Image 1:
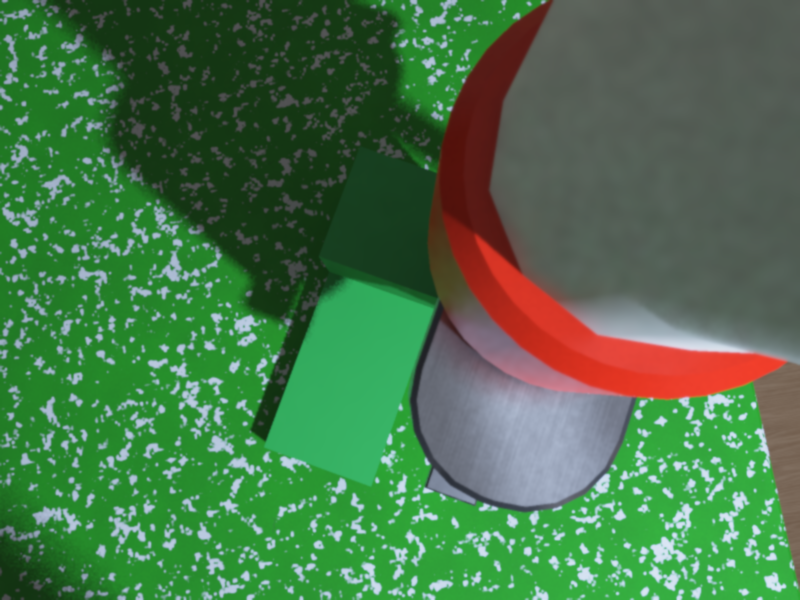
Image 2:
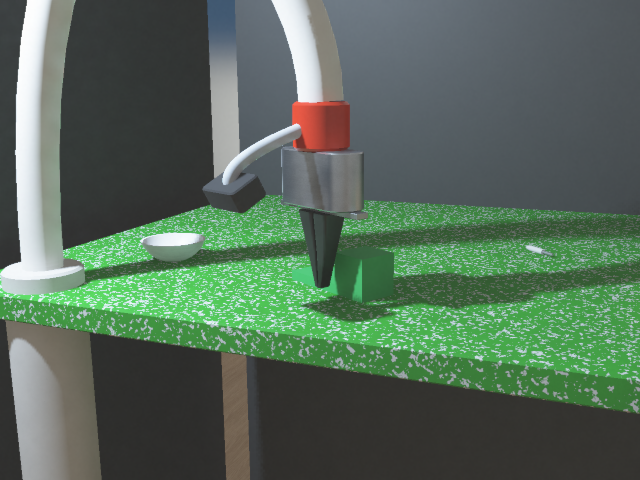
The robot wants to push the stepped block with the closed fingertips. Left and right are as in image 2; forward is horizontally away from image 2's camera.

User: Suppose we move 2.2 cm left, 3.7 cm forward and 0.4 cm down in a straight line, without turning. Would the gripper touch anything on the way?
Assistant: No.
